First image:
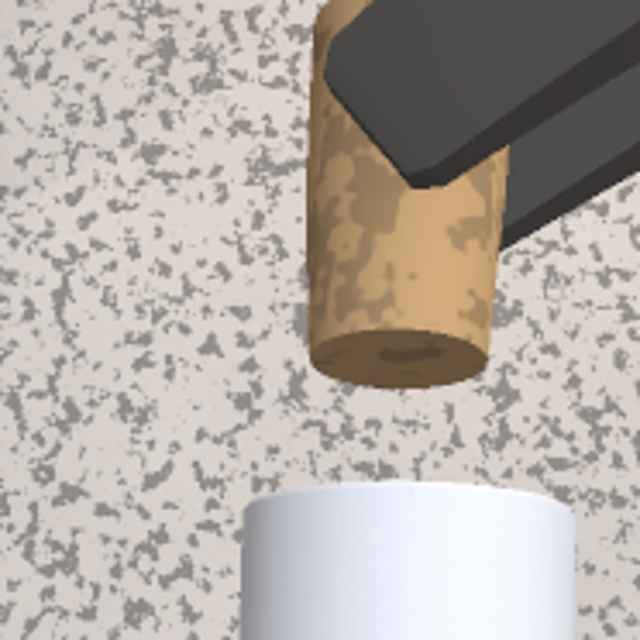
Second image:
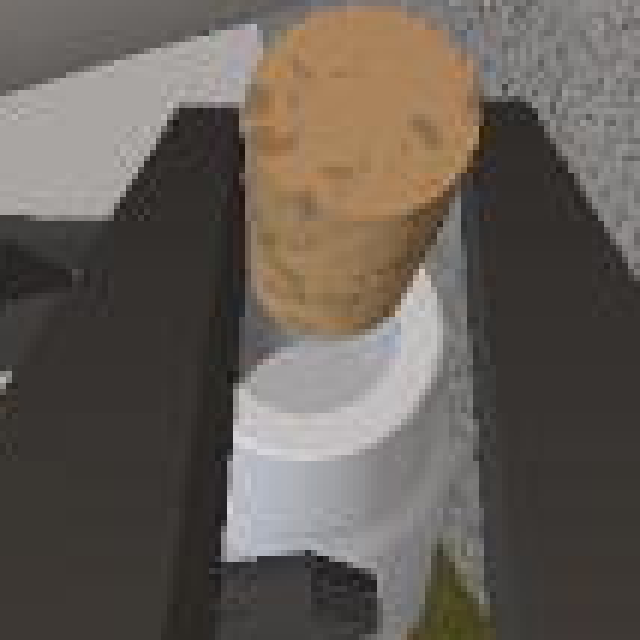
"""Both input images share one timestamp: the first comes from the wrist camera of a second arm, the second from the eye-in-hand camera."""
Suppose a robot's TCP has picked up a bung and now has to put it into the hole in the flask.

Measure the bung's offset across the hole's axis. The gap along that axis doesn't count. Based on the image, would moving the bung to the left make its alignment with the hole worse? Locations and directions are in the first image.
Yes
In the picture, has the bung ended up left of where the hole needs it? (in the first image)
Yes
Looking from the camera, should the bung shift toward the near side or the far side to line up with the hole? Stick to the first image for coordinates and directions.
Near side
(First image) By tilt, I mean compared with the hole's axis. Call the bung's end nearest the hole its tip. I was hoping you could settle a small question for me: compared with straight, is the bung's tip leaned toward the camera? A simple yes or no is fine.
Yes
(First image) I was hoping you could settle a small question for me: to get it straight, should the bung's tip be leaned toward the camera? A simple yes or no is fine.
No
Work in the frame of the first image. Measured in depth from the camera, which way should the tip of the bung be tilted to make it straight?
Away from the camera
